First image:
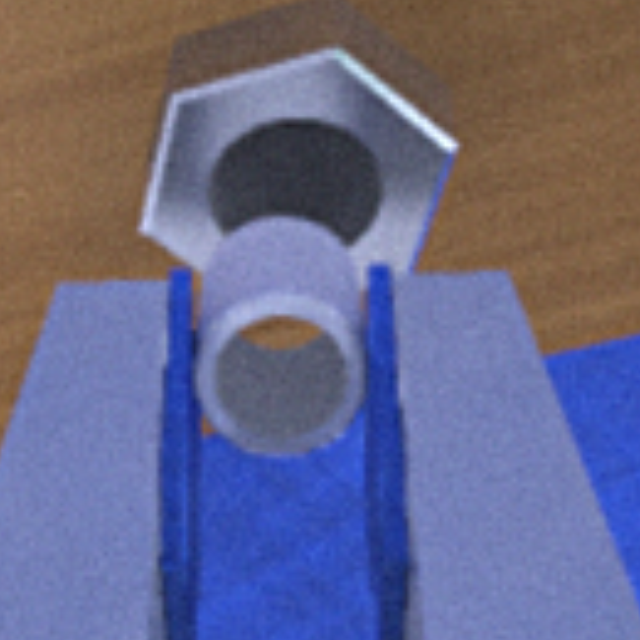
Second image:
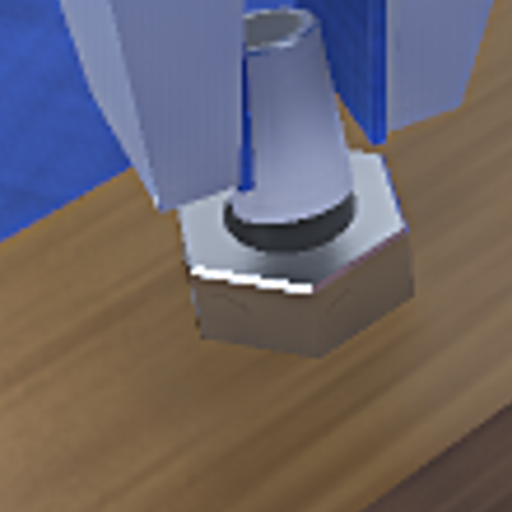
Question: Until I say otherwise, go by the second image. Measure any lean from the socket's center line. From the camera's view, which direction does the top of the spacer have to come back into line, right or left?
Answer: Right
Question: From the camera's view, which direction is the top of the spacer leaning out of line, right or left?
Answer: Left
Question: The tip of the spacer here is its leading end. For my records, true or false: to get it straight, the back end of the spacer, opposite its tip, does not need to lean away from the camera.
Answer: True
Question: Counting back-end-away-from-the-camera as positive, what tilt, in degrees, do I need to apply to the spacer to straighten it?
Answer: -16 degrees
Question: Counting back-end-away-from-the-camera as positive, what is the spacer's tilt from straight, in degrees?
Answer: 16 degrees
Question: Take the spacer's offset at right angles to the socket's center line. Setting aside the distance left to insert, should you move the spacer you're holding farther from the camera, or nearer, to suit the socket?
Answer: Farther
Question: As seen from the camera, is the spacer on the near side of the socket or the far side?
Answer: near
